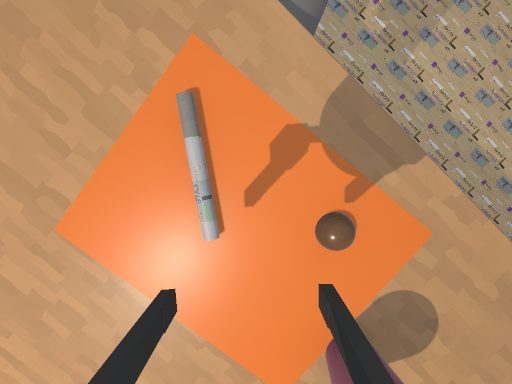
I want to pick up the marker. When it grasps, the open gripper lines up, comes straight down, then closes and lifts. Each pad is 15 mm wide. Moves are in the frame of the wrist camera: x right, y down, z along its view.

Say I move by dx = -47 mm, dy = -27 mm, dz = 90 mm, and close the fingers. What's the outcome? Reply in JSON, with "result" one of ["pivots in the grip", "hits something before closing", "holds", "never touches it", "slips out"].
{"result": "holds"}

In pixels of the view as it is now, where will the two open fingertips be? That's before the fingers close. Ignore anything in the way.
[162, 229] and [246, 226]
